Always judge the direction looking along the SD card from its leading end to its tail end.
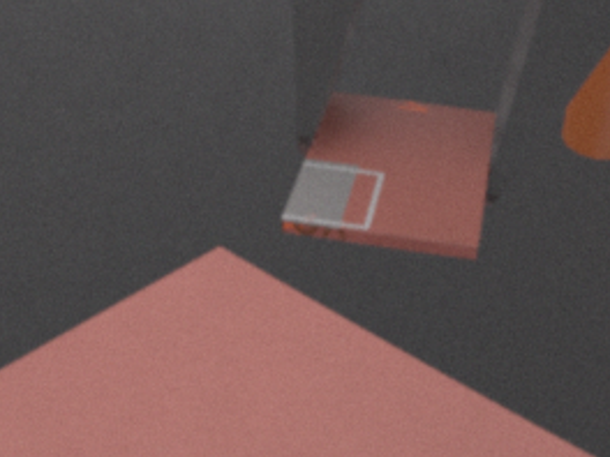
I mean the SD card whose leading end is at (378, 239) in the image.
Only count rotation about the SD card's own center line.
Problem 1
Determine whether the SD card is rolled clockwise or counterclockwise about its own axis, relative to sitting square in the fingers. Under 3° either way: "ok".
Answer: counterclockwise
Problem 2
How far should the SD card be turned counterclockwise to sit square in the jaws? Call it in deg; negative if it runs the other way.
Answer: -12
